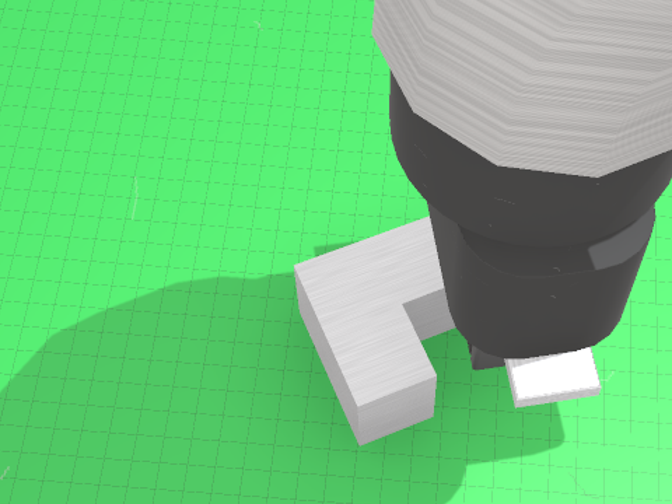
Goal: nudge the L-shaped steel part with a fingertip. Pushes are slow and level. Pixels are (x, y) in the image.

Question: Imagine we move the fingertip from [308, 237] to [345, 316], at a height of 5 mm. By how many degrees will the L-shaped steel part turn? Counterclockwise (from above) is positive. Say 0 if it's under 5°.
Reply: 23
